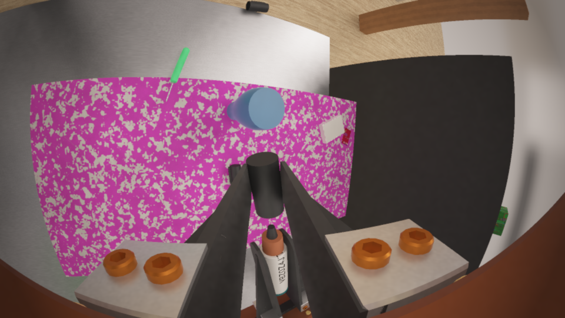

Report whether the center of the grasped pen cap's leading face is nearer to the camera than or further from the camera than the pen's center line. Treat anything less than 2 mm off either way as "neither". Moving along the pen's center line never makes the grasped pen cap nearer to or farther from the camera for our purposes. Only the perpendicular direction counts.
Further
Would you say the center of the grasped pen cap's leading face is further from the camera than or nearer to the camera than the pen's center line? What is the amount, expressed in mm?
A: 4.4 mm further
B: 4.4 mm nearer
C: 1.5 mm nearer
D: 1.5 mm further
A
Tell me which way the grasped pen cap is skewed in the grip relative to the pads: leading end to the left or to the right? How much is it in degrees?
4° right
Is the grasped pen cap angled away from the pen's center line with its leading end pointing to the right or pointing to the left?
Right
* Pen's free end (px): [271, 226]
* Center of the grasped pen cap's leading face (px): [270, 209]
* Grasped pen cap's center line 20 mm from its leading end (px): [265, 182]
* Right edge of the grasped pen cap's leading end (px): [284, 207]
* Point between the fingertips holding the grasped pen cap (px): [265, 178]
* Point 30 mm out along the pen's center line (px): [268, 187]
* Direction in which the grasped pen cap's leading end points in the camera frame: [0.09, 0.90, 0.43]
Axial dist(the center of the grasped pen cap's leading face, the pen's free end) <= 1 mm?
No
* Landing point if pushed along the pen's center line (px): [271, 222]
